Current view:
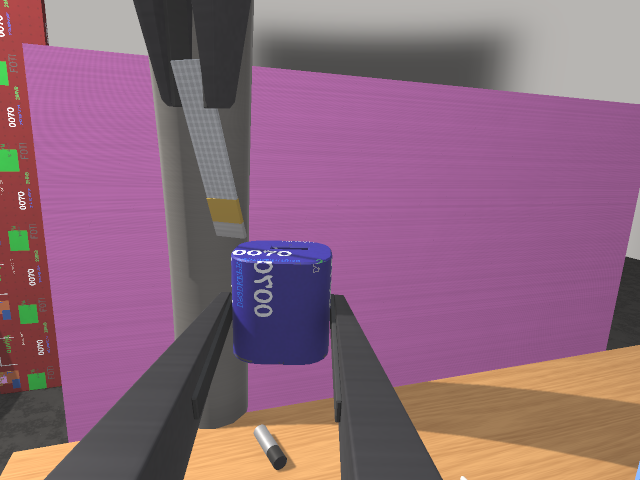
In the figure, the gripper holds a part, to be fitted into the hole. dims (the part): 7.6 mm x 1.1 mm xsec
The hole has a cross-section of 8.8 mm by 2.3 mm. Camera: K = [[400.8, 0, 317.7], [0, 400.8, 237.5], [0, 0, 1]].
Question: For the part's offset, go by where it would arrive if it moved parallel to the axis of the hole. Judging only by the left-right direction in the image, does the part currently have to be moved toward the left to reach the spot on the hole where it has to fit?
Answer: No
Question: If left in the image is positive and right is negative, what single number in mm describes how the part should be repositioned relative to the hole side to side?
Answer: -13.9 mm
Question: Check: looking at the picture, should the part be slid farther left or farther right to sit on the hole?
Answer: Farther right
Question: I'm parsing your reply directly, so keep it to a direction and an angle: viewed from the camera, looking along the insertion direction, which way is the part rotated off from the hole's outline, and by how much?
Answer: clockwise 20°
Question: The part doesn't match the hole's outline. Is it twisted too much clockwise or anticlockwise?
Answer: clockwise
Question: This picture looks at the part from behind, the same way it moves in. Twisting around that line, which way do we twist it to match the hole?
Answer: Counterclockwise.
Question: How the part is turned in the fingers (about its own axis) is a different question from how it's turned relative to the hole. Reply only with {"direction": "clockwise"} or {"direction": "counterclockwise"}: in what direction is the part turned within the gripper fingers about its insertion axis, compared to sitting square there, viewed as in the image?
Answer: {"direction": "counterclockwise"}
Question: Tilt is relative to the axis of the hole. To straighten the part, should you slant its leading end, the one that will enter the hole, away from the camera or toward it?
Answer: toward
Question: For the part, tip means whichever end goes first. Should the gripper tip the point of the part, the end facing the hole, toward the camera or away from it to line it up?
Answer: Toward the camera
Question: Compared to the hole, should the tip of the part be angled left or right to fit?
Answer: Left.
